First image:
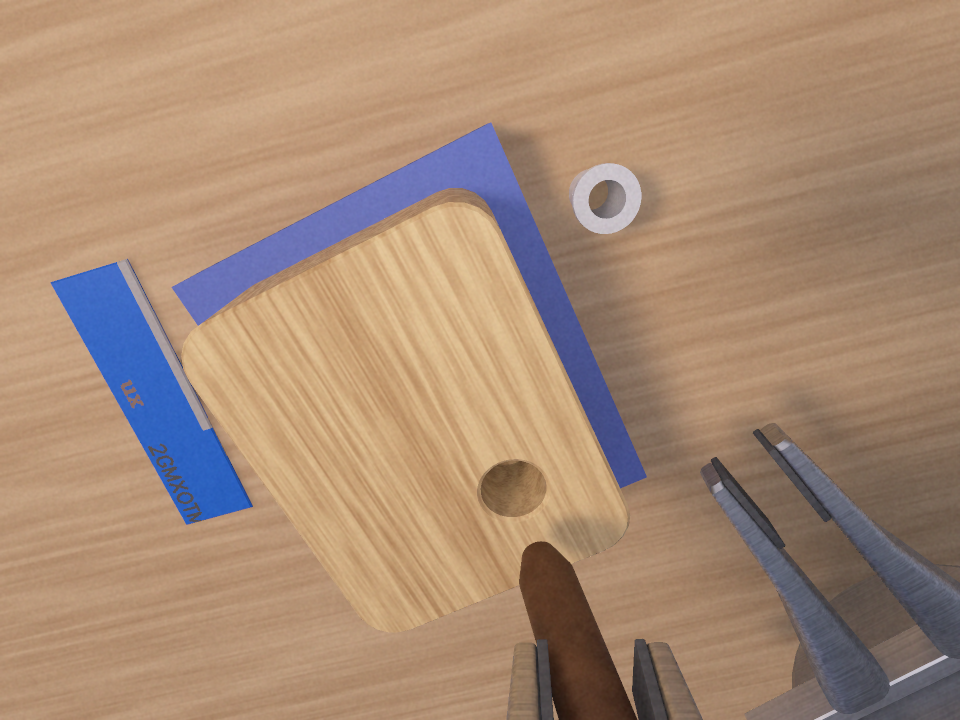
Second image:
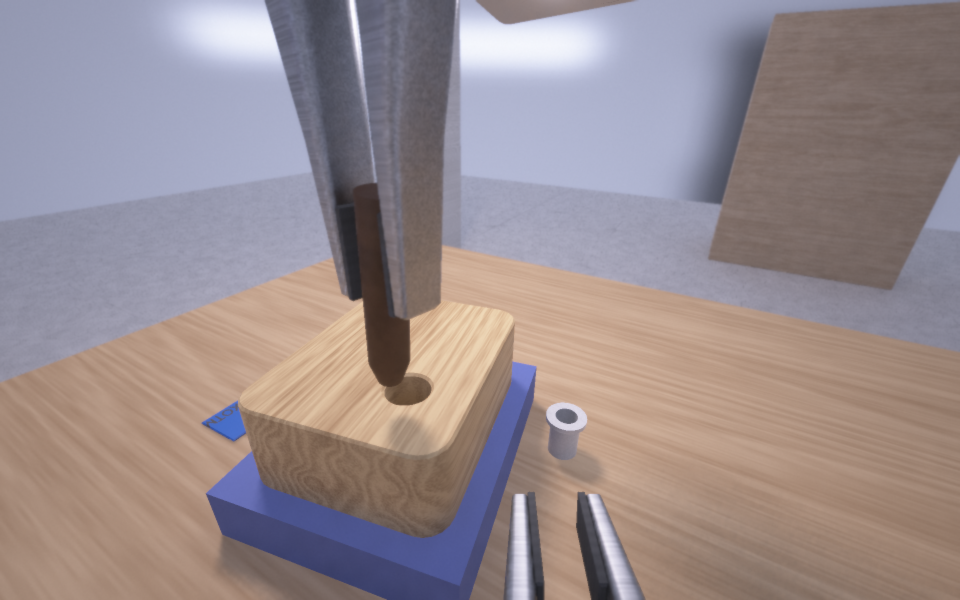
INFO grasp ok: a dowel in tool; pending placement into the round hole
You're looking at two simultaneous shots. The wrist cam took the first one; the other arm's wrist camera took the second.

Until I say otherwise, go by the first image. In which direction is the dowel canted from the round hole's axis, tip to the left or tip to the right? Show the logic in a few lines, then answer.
Tip at (538, 555)
30 mm back along its center line: (584, 682)
If it were straight, that would be at (563, 679)
The difference has a component of 20.5 px to the right
At about 6.29 px/mm, that's 20.5 / 6.29 = 3.3 mm
Its back end leans asin(3.3 / 30) = 6° that way, so its tip points to the left
So: left

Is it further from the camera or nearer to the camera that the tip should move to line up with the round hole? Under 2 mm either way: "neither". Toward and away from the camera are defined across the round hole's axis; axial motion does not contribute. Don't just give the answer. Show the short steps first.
The first image: tip at (538, 555), round hole at (513, 491)
The second image: tip at (390, 377), round hole at (407, 388)
Let g be the gap along the axis, d the offset away from the first image's camera, and s the offset to the right in the first image
s ≈ 2.7 mm
In the first image it looks 13.3 mm out along the axis: 0.55 g + 0.83 d - 0.02 s = 13.3
In the second image it looks 3.3 mm out along the axis: 0.79 g - 0.43 d - 0.44 s = 3.3
Solving: g = 10.6 mm, d = 9.1 mm
So: nearer

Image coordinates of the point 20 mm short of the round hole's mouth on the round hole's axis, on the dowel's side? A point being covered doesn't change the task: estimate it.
(523, 552)

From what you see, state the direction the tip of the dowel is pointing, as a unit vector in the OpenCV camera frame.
[-0.15, -0.38, 0.91]

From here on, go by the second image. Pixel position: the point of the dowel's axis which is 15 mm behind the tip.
(388, 334)

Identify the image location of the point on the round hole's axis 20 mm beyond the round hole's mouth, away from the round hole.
(403, 332)

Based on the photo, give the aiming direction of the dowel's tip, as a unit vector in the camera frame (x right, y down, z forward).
[-0.08, 0.84, 0.53]

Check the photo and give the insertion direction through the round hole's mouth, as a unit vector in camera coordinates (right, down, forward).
[-0.02, 0.90, 0.44]

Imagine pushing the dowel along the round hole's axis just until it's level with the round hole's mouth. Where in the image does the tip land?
(393, 407)

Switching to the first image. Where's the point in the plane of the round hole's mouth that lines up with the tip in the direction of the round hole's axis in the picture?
(532, 523)
